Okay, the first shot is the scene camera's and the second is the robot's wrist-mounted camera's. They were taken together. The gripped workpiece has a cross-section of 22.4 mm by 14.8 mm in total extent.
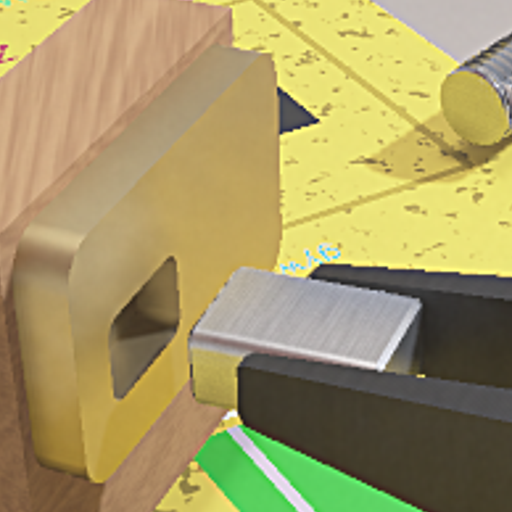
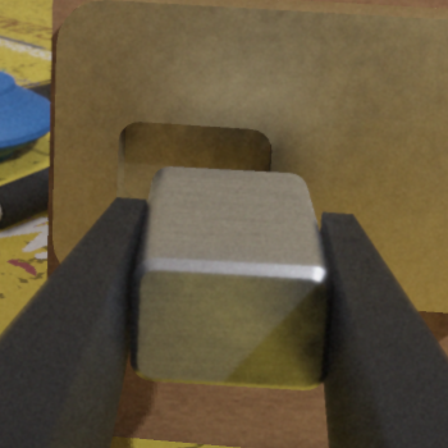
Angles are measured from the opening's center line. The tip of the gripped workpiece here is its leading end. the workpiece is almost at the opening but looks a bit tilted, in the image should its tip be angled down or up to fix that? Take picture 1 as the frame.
its tip should be angled up.
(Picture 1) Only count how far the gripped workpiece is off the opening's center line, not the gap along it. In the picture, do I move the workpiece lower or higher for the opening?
Move it lower in the picture.
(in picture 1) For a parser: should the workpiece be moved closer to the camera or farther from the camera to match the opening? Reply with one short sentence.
It should be moved closer to the camera.
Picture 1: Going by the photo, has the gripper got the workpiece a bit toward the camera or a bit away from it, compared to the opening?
A bit away from the camera, 6 mm.
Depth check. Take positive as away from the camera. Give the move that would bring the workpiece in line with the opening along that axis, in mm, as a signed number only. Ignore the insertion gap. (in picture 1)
-6
